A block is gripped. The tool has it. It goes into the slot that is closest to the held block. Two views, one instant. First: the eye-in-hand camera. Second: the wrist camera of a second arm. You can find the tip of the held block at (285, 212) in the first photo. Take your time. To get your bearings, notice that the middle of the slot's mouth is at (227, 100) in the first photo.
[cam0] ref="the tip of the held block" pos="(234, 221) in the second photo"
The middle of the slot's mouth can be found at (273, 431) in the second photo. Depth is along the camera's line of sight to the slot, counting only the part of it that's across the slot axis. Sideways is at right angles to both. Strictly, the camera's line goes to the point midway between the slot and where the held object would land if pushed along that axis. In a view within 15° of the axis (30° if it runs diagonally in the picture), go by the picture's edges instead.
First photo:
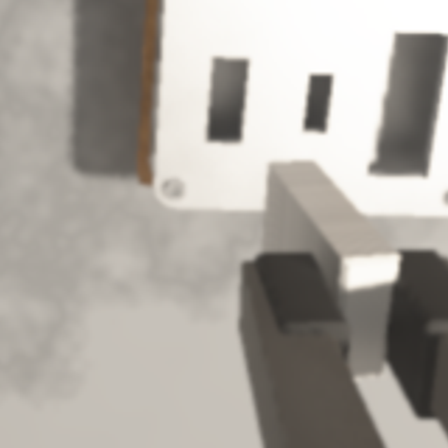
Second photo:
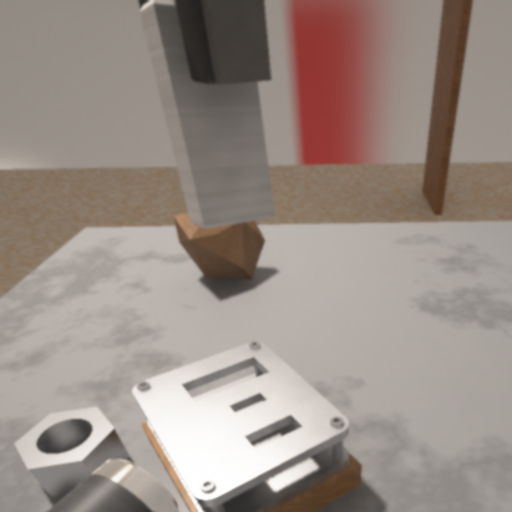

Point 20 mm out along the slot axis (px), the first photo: (237, 122)
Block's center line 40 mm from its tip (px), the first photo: (362, 318)
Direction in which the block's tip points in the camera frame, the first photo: [-0.12, -0.46, 0.88]
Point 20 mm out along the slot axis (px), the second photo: (266, 393)
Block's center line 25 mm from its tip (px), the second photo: (212, 104)
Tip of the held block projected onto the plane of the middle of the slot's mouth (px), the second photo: (273, 429)
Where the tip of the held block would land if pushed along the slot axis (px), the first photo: (231, 102)
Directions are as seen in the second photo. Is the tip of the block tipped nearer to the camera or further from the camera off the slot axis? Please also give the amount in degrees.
Nearer, 8°
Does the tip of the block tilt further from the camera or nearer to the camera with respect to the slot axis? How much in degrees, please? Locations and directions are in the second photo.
Nearer, 8°
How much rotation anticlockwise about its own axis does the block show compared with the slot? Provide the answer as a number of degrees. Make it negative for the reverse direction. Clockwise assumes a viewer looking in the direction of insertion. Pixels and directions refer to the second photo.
3
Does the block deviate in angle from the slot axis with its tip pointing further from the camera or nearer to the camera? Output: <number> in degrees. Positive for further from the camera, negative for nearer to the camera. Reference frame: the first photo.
-7
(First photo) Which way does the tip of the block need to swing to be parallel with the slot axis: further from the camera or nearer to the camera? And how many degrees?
Further, 7°
